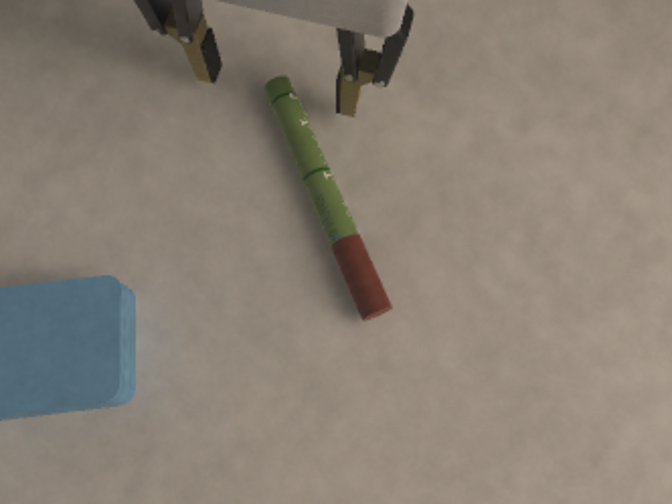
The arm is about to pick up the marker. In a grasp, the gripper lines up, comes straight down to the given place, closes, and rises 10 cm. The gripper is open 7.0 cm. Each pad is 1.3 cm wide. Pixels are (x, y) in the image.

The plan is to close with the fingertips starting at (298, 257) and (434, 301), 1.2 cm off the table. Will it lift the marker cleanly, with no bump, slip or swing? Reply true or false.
false
